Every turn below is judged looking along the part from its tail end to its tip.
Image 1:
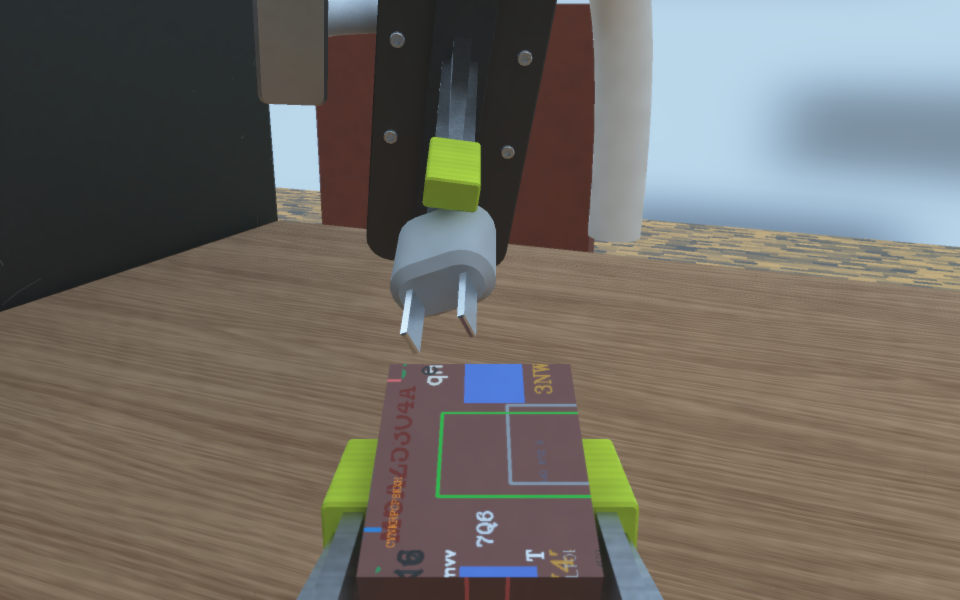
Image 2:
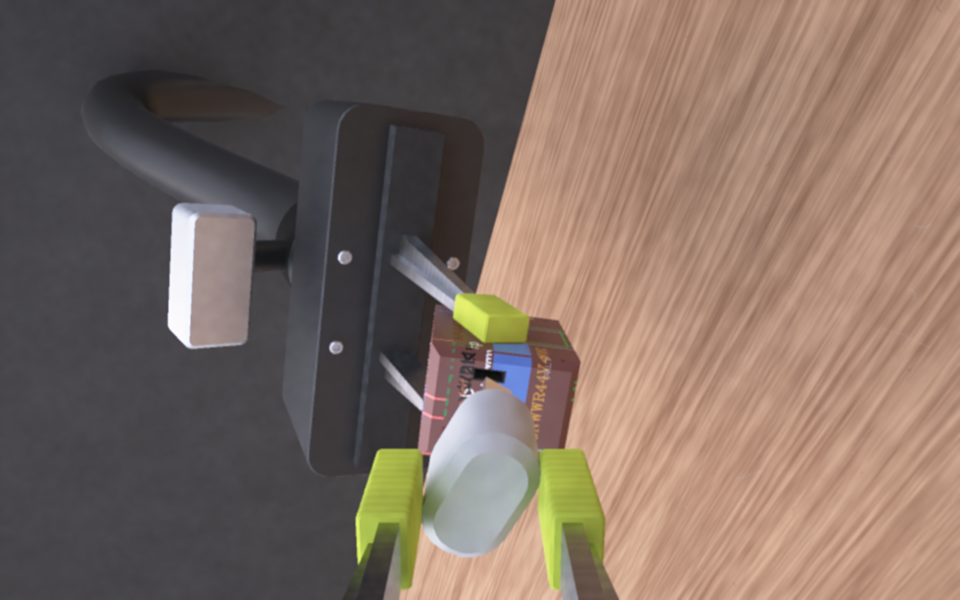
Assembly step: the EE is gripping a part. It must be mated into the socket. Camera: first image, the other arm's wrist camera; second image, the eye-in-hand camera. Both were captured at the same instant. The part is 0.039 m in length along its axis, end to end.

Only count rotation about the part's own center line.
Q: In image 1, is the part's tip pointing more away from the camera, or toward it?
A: toward
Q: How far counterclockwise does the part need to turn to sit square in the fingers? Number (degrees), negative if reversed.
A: 30
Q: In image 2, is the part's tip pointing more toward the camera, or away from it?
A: away
